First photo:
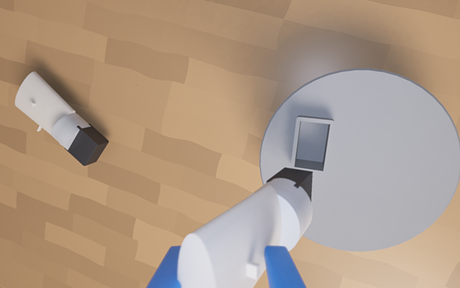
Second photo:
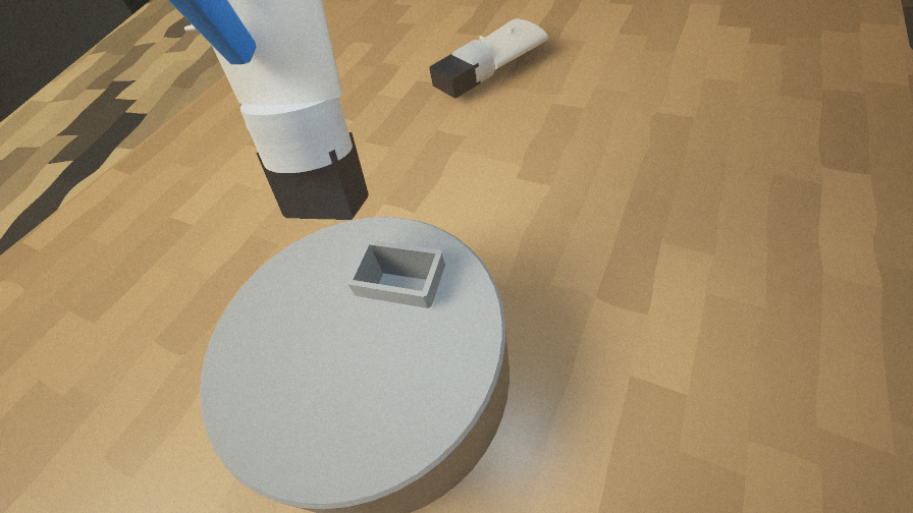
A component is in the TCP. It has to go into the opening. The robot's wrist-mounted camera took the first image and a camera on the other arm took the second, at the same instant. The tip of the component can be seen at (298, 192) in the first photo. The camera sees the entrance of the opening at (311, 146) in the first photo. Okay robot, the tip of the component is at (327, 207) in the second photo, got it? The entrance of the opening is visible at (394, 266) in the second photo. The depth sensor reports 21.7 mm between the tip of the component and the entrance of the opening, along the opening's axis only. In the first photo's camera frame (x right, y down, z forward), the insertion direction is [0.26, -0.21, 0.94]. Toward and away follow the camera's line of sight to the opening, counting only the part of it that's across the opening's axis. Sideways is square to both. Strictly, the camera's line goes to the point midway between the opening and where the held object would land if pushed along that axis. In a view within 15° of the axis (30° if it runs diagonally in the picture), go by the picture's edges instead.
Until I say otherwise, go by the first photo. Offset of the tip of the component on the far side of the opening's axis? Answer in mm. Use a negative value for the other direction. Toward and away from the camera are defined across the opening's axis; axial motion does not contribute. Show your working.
The first photo: tip at (298, 192), opening at (311, 146)
The second photo: tip at (327, 207), opening at (394, 266)
Let g be the gap along the axis, d the offset away from the first photo's camera, and s the offset to the right in the first photo
s ≈ -3.2 mm
In the first photo it looks 20.4 mm out along the axis: 0.21 g + 0.98 d + 0.05 s = 20.4
In the second photo it looks 23.4 mm out along the axis: 0.62 g + 0.49 d - 0.61 s = 23.4
Solving: g = 21.7 mm, d = 16.3 mm
Answer: 16.3
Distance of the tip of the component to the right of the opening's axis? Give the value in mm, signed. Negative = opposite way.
-3.2
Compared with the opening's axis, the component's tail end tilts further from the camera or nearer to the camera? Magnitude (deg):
3 degrees further
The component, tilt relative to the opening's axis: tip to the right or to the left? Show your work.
Tip at (298, 192)
50 mm back along its center line: (243, 249)
If it were straight, that would be at (287, 255)
The difference has a component of 46.0 px to the left
At about 3.49 px/mm, that's 46.0 / 3.49 = 13.2 mm
Its tail end leans asin(13.2 / 50) = 15° that way, so its tip points to the right
Answer: Right
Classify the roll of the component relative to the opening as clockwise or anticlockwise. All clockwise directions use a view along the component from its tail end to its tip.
Anticlockwise
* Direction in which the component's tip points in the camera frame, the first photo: [0.51, -0.22, 0.83]
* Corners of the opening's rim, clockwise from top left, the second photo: (369, 244), (435, 253), (422, 291), (352, 279)
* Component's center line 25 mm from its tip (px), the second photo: (298, 124)
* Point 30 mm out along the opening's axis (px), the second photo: (365, 201)
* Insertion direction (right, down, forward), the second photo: [0.13, 0.59, 0.80]
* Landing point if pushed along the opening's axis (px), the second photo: (352, 252)
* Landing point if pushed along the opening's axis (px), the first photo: (300, 177)
